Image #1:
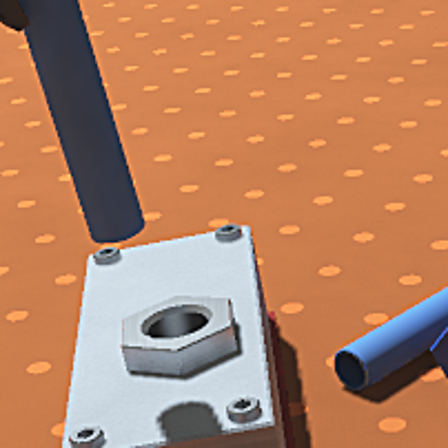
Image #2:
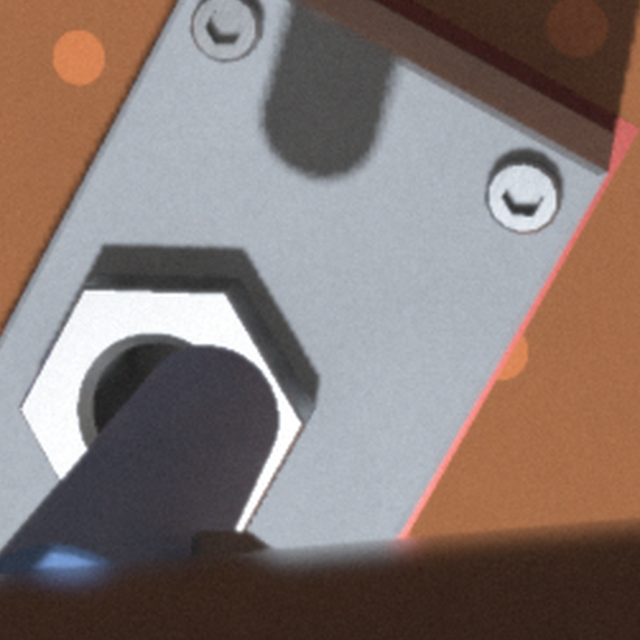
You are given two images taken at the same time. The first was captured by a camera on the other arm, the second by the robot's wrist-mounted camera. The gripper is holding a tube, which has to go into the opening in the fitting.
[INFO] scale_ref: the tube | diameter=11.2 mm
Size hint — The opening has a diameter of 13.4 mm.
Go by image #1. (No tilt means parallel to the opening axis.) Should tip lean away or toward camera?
toward
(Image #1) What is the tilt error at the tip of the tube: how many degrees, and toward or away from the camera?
5° away from the camera
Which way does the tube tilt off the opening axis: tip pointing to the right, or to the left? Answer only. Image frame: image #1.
Right
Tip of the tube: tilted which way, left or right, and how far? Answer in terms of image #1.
3° to the right
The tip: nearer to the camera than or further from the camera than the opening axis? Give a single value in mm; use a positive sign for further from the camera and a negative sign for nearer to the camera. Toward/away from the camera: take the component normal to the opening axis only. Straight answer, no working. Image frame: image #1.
-12
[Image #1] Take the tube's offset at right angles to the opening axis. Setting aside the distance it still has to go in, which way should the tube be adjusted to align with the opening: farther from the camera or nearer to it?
Farther
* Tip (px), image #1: (118, 229)
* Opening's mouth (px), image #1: (176, 321)
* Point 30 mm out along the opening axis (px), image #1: (146, 194)
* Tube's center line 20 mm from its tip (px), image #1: (89, 139)
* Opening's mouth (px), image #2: (157, 416)
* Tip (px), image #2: (209, 415)
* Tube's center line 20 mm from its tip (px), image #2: (170, 476)
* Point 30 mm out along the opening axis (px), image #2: (68, 516)
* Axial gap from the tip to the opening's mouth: 28 mm
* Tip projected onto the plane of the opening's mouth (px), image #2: (275, 334)
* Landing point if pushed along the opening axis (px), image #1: (148, 353)
